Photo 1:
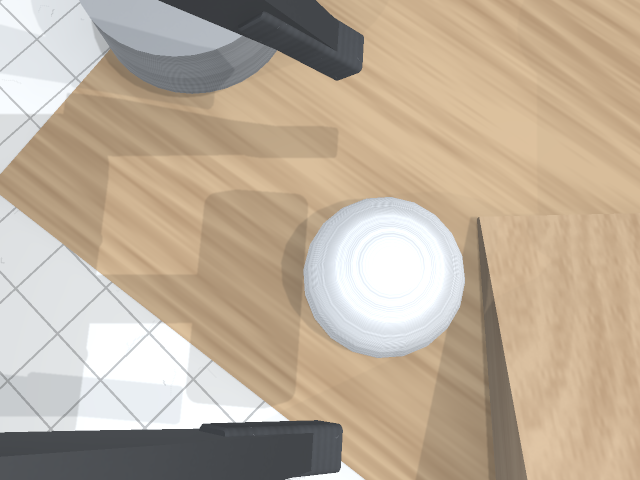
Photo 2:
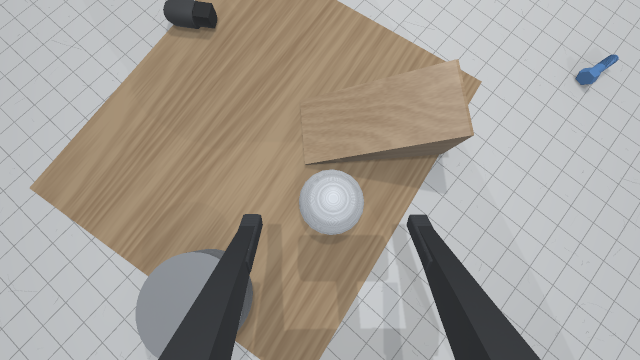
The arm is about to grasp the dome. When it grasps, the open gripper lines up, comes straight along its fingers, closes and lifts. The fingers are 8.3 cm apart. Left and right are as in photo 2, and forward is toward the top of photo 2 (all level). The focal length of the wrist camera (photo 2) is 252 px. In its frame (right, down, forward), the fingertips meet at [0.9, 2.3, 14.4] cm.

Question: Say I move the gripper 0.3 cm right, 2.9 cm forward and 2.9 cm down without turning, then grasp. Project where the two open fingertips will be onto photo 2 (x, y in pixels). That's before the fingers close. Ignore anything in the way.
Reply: [276, 179] and [394, 180]

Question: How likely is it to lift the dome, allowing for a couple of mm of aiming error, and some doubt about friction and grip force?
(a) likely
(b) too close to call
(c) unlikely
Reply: c

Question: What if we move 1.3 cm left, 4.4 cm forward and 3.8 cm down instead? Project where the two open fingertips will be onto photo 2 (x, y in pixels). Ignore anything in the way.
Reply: [258, 161] and [368, 161]

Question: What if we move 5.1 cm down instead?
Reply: [276, 221] and [384, 221]
